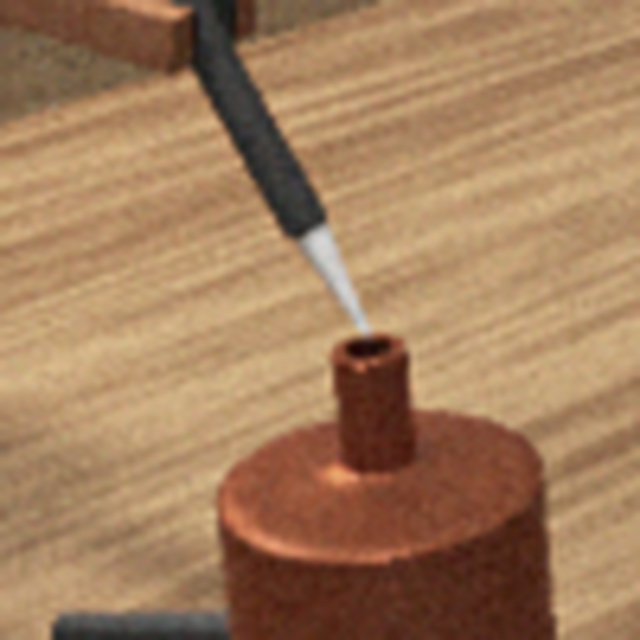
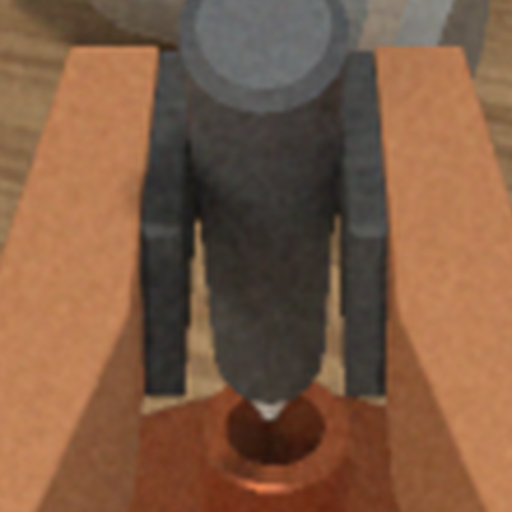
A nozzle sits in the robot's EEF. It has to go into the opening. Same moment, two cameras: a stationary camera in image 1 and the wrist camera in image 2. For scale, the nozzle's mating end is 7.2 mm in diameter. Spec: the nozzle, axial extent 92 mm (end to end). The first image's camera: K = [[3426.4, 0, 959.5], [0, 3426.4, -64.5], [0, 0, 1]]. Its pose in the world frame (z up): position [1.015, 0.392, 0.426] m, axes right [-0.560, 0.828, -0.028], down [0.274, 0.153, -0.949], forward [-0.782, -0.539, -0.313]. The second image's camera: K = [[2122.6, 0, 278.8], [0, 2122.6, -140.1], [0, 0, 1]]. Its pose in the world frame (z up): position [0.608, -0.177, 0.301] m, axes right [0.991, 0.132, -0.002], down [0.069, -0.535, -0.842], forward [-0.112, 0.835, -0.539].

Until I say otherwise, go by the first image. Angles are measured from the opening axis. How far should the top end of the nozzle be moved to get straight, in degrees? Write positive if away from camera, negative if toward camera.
-20°
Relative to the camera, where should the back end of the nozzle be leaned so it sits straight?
Toward the camera
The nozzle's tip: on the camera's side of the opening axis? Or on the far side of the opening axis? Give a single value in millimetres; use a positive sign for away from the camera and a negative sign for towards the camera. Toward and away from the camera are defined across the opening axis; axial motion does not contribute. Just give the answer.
0.6
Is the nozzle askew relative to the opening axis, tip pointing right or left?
right
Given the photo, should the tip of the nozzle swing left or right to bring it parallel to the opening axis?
left
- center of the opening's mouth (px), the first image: (368, 348)
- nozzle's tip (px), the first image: (367, 334)
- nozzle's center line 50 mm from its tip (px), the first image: (238, 104)
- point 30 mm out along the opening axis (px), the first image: (355, 202)
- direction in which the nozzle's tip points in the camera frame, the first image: [0.48, 0.88, 0.05]
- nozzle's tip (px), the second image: (270, 411)
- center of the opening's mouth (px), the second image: (275, 427)
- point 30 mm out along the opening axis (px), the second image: (273, 181)
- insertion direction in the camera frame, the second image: [0.00, 0.84, 0.54]
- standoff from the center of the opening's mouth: 2.6 mm
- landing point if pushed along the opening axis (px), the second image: (270, 430)
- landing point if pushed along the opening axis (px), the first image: (368, 346)
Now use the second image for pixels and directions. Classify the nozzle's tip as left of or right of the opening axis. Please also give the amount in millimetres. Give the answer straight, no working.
left, 0.4 mm
